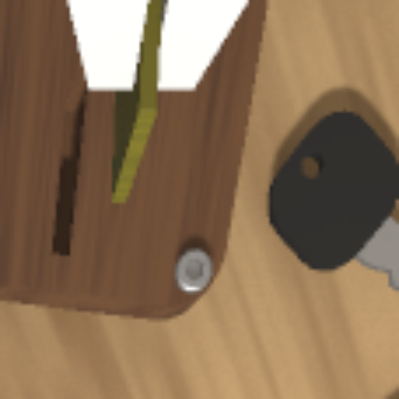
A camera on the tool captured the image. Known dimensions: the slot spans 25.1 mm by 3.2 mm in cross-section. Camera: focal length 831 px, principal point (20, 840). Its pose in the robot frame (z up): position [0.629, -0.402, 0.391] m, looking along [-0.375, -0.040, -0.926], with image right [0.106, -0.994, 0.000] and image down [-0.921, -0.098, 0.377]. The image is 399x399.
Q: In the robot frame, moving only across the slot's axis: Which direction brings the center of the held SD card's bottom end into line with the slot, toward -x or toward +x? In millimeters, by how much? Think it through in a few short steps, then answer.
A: Move to the right ≈ -6.1 mm, along [-0.11, -0.99, 0.00]
Move further from the camera ≈ -1.1 mm, along [0.99, -0.11, 0.00]
x: -6.1 × -0.11 + -1.1 × 0.99 = -0.4 mm
Final answer: -x, 0.4 mm
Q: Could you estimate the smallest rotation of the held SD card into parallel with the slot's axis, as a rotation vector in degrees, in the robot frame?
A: [0, 0, 0]
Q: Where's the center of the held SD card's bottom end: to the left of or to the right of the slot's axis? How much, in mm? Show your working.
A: Lower end at (121, 104), slot at (69, 169)
Gap along the axis ≈ 26.6 mm
Pushed straight in, it lands at (104, 171)
Its miss has a component of 35.0 px to the right
Scale that way ≈ 5.73 px/mm
Offset = 35.0 / 5.73 = 6.1 mm
Final answer: right, 6.1 mm
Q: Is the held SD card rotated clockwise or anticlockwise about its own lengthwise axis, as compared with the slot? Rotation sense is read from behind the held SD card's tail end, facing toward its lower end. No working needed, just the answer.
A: anticlockwise
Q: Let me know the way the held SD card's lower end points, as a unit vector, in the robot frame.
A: [0.00, 0.00, -1.00]
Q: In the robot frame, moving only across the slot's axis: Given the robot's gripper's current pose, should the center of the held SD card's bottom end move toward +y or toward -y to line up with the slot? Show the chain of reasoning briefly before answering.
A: Move to the right ≈ -6.1 mm, along [-0.11, -0.99, 0.00]
Move further from the camera ≈ -1.1 mm, along [0.99, -0.11, 0.00]
y: -6.1 × -0.99 + -1.1 × -0.11 = 6.2 mm
Final answer: +y
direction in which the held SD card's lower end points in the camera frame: [0.00, -0.38, 0.93]
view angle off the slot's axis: 17°
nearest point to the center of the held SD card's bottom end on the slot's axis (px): (79, 102)
